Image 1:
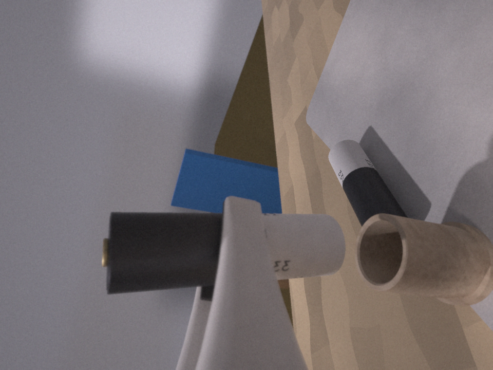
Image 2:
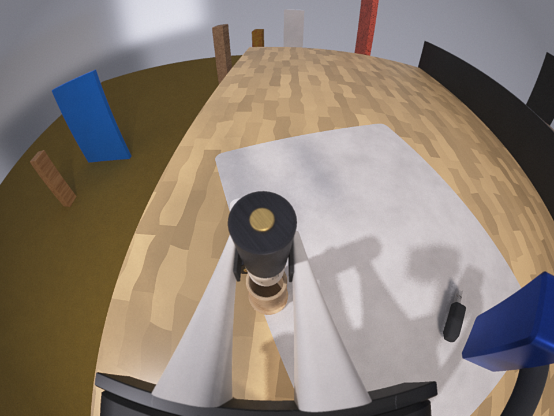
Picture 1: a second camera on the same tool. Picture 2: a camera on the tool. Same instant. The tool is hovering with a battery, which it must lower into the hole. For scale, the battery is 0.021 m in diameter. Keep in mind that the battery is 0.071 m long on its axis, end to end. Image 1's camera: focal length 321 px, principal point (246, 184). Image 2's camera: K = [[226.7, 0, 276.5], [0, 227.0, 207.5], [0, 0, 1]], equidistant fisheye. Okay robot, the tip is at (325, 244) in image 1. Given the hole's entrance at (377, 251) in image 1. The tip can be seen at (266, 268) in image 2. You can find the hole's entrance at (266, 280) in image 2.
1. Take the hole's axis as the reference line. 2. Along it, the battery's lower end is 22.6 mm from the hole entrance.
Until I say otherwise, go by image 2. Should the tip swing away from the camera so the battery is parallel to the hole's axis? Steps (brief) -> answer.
If it were straight, the battery would be seen about 23° from end-on
It's seen about 12° from end-on
Its rear end leans 23 - 12 = 11° towards the camera, so its tip points away from the camera
=> No
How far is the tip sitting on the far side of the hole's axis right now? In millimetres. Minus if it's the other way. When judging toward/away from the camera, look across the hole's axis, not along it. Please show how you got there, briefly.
Image 2: tip at (266, 268), hole at (266, 280)
Image 1: tip at (325, 244), hole at (377, 251)
Let g be the gap along the axis, d the offset away from image 2's camera, and s the offset to the right in image 2
s ≈ 0.6 mm
In image 2 it looks 6.9 mm out along the axis: 0.35 g + 0.94 d - 0.01 s = 6.9
In image 1 it looks 16.9 mm out along the axis: 0.78 g + 0.41 d - 0.48 s = 16.9
Solving: g = 22.6 mm, d = -1.1 mm
=> -1.1
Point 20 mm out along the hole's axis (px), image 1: (330, 243)
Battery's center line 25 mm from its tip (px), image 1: (261, 246)
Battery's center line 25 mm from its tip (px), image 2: (265, 258)
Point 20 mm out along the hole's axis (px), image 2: (265, 269)
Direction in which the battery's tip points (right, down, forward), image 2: [-0.03, 0.46, 0.89]
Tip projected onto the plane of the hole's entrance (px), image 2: (267, 281)
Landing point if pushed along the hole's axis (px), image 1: (379, 252)
